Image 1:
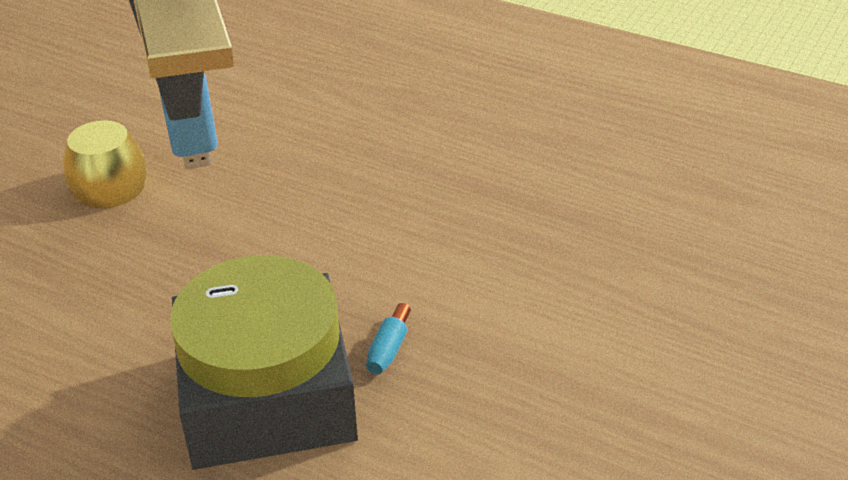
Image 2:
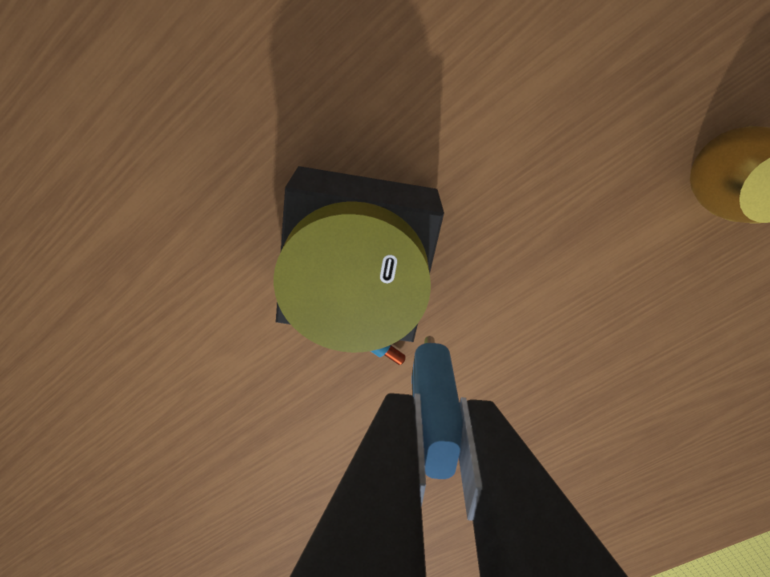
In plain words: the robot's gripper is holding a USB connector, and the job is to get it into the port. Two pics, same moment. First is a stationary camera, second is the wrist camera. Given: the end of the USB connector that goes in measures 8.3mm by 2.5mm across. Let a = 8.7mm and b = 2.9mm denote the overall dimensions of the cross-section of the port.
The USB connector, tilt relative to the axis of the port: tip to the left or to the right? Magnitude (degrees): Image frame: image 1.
Right, 1°
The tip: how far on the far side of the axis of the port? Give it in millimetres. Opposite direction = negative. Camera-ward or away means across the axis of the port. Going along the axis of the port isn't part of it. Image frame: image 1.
10.2
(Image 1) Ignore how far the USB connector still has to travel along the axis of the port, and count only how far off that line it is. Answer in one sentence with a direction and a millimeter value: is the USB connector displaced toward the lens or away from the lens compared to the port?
It is displaced 10.2 mm away from the lens.
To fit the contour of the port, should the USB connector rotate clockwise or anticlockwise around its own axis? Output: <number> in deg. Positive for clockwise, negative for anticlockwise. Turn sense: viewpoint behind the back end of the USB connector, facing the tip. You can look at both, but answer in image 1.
4
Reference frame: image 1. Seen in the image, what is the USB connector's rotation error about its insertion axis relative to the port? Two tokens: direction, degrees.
anticlockwise 4
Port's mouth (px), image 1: (222, 291)
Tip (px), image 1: (198, 165)
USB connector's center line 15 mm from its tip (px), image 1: (190, 126)
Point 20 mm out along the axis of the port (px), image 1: (213, 244)
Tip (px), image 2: (428, 348)
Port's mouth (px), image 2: (388, 269)
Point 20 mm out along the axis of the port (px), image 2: (388, 299)
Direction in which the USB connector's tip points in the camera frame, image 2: [0.01, -0.47, 0.88]
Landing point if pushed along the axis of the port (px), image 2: (419, 271)
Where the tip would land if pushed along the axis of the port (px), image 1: (217, 271)
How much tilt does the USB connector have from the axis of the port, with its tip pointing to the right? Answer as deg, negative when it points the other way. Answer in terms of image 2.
0
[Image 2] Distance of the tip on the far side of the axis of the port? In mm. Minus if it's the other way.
1.5
